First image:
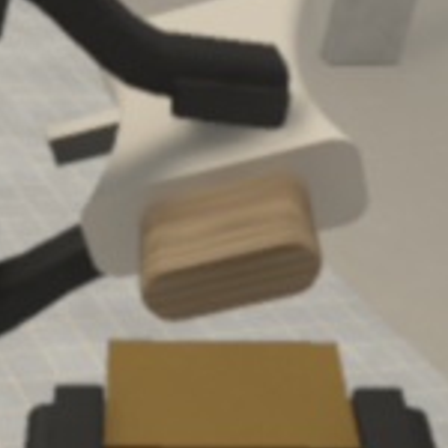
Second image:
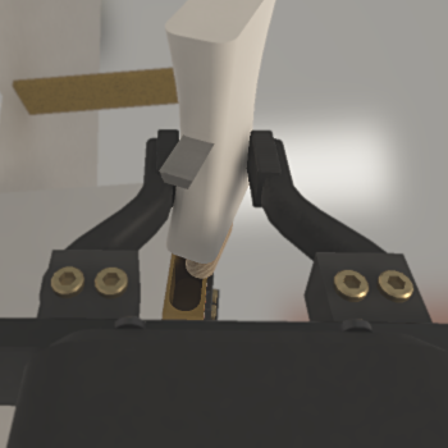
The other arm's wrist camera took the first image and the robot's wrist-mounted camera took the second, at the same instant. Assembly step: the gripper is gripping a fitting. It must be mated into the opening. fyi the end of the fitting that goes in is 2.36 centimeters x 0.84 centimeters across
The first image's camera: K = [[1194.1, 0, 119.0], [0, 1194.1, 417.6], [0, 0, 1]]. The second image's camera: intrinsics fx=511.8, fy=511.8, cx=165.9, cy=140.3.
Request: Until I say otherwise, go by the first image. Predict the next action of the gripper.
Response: Twist the fitting 16° counterclockwise, as seen from its back end. Shift the fitting 3 mm left and 6 mm farther from the camera. Then slide it straight in.
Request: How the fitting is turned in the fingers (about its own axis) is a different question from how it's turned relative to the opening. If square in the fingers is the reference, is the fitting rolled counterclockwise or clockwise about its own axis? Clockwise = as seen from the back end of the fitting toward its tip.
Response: clockwise
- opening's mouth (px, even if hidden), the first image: (219, 380)
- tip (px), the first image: (230, 283)
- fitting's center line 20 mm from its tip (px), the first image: (222, 204)
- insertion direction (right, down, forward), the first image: [-0.01, 0.64, -0.77]
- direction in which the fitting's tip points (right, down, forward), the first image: [-0.01, 0.64, -0.77]
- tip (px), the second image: (209, 248)
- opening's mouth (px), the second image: (187, 275)
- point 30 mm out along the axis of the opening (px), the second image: (190, 208)
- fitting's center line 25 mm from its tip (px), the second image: (214, 187)
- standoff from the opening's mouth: 12 mm
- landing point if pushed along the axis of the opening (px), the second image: (207, 273)
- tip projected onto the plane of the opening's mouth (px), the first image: (236, 339)
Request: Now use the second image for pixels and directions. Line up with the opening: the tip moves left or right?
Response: left
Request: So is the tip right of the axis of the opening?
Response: yes
